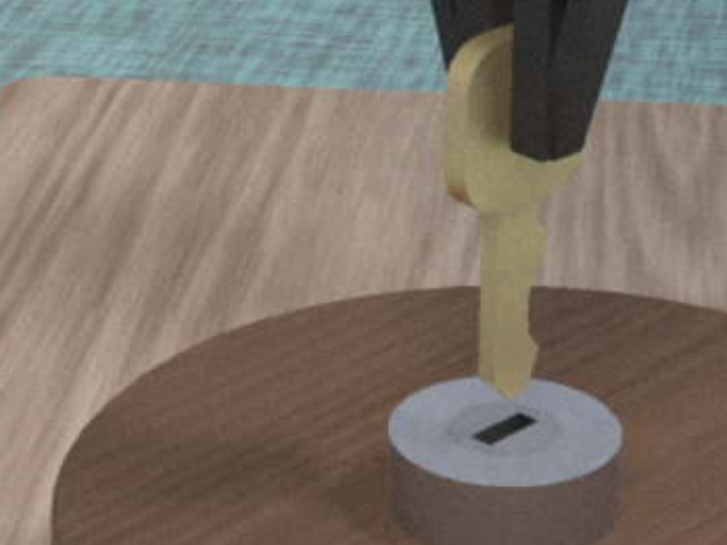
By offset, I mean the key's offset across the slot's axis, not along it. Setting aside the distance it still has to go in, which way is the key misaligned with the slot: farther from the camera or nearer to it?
Nearer
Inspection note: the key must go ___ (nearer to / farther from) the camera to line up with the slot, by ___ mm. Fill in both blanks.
Farther from, 3.9 mm
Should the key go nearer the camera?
No
